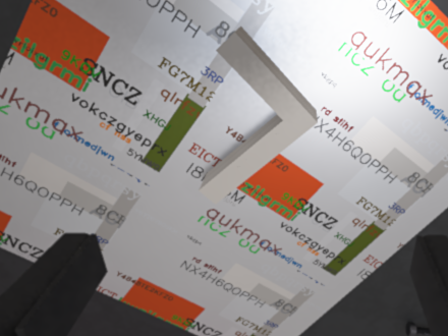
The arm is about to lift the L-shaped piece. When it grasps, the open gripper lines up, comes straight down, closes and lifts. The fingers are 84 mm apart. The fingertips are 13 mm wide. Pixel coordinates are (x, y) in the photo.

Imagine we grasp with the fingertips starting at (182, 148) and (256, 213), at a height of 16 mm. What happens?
It's held firmly, and lifts cleanly.
